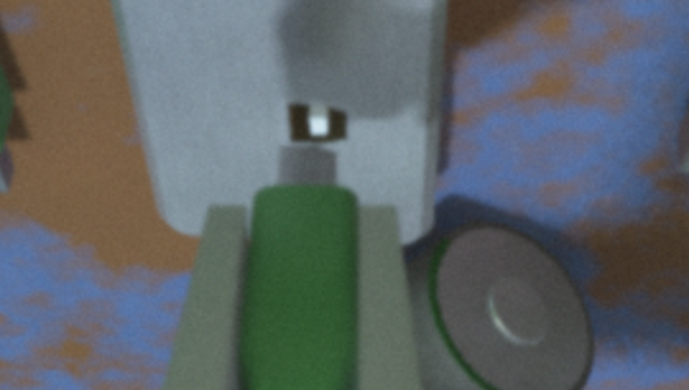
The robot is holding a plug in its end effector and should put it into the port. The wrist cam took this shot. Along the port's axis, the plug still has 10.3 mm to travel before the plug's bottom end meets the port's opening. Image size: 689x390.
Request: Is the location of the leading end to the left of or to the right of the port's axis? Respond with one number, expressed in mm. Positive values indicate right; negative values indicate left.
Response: -0.5
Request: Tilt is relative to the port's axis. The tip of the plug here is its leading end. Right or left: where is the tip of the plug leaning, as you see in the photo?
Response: left
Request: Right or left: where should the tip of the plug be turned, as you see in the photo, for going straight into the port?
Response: right
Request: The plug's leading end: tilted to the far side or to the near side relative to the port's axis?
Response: far side
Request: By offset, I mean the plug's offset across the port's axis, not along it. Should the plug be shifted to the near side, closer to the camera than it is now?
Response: No
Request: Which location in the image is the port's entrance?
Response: (318, 124)
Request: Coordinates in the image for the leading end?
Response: (309, 168)
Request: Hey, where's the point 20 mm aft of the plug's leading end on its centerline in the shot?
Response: (304, 268)
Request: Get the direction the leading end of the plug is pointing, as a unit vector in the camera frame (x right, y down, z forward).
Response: [0.00, -0.62, 0.79]
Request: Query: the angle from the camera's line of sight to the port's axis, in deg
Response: 52°
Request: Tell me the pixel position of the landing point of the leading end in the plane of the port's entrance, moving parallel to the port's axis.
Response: (315, 106)
